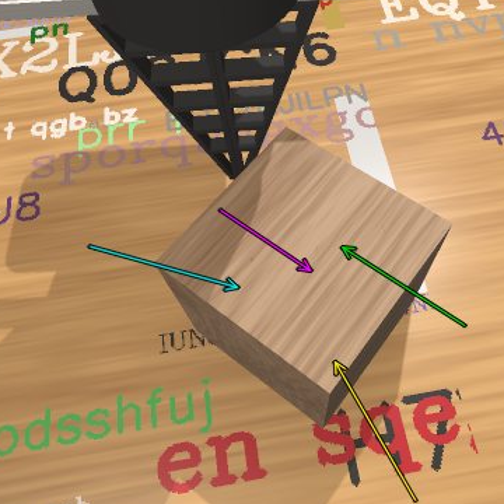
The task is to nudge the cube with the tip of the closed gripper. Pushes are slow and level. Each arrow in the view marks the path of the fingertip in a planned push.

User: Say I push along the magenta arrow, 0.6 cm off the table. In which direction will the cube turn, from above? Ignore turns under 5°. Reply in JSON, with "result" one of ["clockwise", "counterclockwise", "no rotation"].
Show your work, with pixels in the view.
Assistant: The push goes from [220, 210] to [310, 270].
In the view, it goes mostly right.
The center of mass is at [305, 285]. Projected to the push's height, it's at [305, 311].
The push's line passes above the center of mass.
Pushing right, above the center of mass, turns it clockwise.
Answer: {"result": "clockwise"}
